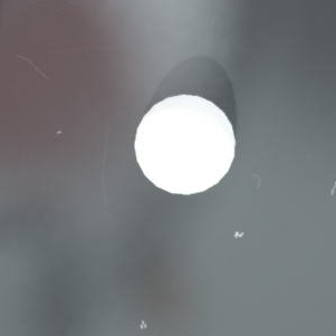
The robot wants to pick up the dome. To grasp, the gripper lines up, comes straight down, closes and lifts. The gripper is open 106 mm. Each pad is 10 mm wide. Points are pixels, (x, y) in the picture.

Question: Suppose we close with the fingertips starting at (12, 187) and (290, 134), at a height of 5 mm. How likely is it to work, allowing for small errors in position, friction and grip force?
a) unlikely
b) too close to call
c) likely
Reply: c
